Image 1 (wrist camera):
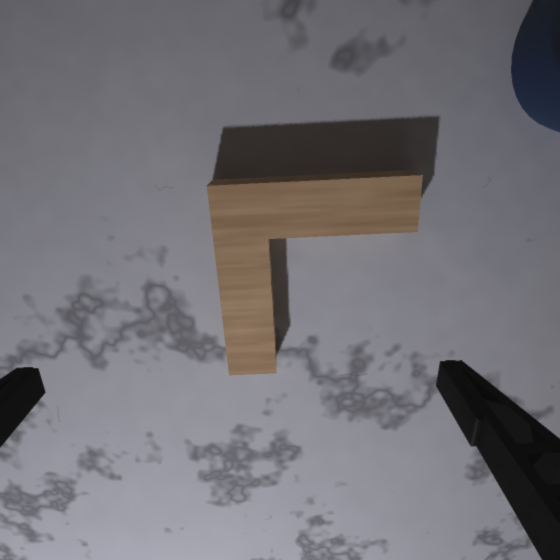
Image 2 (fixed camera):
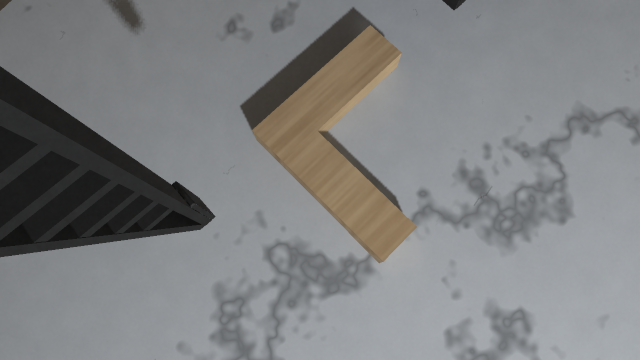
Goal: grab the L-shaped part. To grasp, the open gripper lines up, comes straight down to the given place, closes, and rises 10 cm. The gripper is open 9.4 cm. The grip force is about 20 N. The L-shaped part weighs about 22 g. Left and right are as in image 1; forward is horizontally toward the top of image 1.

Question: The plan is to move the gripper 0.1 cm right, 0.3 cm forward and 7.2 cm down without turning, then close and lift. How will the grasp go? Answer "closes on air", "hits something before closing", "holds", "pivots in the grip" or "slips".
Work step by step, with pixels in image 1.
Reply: Open fingertips: (140, 261) and (374, 257)
Their height above the table: 0.5 cm
Way in: clear.
The fingers overlap it by 0.8 cm from their tips.
Width at the pads: 2.0 cm
Once gripped, the pads press on it head-on.
Weight: about 22 g
Center of mass: (282, 251), 1.5 cm horizontally from the middle of where it's gripped
The pads can hold that.
Answer: holds
